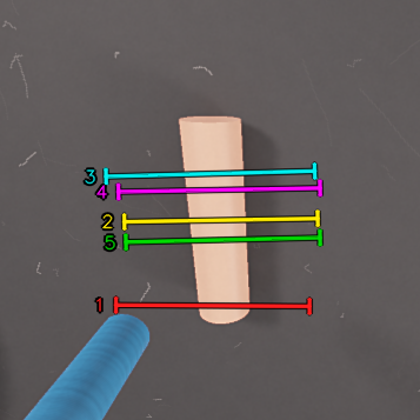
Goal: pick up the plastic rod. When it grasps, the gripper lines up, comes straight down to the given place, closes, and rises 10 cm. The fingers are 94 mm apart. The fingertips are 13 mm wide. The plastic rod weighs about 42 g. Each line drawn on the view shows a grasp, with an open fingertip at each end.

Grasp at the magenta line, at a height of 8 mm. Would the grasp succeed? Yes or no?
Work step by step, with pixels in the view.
Open fingertips: (118, 191) and (320, 188)
Way in: clear.
The fingers overlap it by 18 mm from their tips.
Width at the pads: 24 mm
Once gripped, the pads press on it head-on.
Weight: about 42 g
Center of mass: (218, 224), 15 mm horizontally from the middle of where it's gripped
The pads can hold that.
Answer: Yes
